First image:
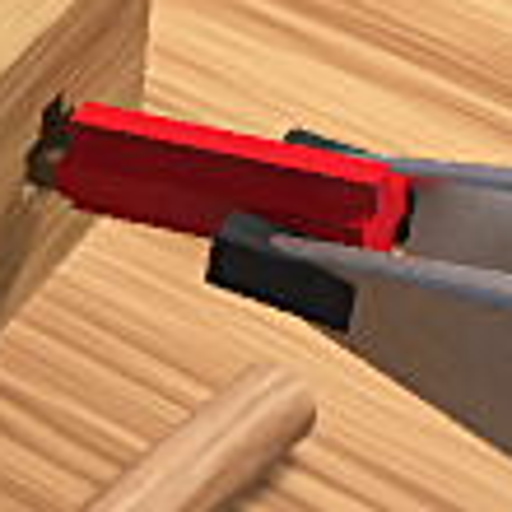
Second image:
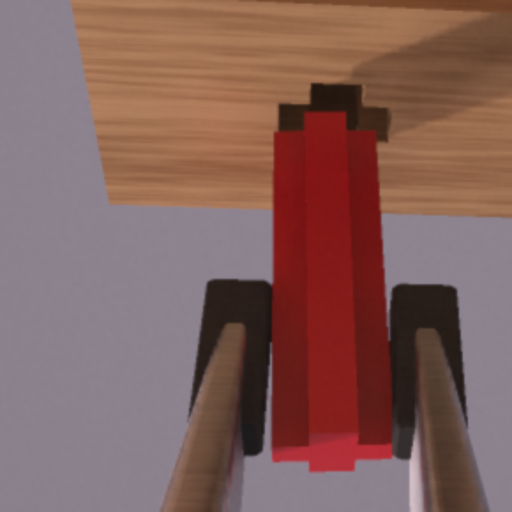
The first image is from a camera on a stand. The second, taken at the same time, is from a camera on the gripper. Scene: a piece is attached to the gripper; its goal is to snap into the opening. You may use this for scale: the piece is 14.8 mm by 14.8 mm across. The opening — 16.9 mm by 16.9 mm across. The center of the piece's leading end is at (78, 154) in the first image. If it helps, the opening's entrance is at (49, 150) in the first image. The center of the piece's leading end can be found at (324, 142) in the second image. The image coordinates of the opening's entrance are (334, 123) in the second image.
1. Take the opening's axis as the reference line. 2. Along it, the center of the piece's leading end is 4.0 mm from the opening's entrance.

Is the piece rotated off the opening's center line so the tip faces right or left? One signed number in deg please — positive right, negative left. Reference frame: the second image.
-1

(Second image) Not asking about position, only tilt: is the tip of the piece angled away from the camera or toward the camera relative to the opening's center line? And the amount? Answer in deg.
6° toward

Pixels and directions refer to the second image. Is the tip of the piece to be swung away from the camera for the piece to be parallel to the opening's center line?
yes

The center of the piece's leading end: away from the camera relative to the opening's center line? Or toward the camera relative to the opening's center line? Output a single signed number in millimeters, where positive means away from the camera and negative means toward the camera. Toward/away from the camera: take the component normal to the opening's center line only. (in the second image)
-0.3

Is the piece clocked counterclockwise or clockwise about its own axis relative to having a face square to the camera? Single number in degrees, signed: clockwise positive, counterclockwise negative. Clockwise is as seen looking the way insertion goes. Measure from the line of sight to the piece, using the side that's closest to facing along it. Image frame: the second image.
2

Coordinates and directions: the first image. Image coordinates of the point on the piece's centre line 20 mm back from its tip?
(207, 182)

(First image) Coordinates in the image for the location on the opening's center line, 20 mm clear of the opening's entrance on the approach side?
(179, 188)

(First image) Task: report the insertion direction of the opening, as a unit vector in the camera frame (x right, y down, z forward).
[-0.87, -0.23, 0.44]

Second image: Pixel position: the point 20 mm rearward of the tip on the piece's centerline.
(327, 262)

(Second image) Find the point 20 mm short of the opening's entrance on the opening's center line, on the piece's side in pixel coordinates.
(334, 232)

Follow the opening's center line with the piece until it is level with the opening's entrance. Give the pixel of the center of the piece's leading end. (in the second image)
(324, 122)

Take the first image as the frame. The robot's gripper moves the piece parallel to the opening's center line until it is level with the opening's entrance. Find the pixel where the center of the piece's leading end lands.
(53, 147)

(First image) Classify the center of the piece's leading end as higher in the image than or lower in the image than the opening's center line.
higher

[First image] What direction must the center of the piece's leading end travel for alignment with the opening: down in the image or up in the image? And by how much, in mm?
0.6 mm down

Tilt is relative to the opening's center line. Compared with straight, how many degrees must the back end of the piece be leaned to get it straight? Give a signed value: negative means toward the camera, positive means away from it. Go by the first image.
+5°

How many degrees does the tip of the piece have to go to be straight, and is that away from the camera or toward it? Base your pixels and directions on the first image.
5°, toward the camera
